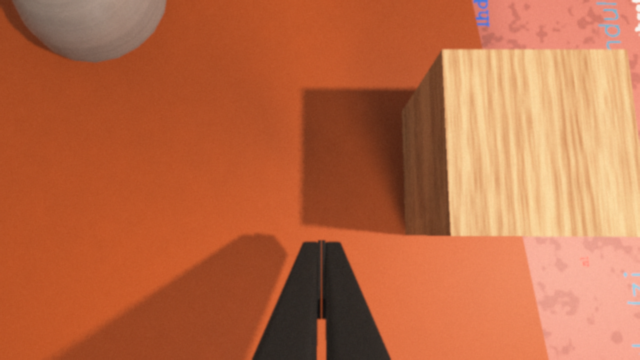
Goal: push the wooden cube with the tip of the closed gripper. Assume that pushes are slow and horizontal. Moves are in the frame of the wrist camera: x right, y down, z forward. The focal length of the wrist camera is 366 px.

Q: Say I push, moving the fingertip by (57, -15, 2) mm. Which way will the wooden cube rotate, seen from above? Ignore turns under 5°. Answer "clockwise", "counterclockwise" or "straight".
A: counterclockwise

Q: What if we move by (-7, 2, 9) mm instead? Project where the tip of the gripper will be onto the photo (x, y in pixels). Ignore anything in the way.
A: (303, 252)
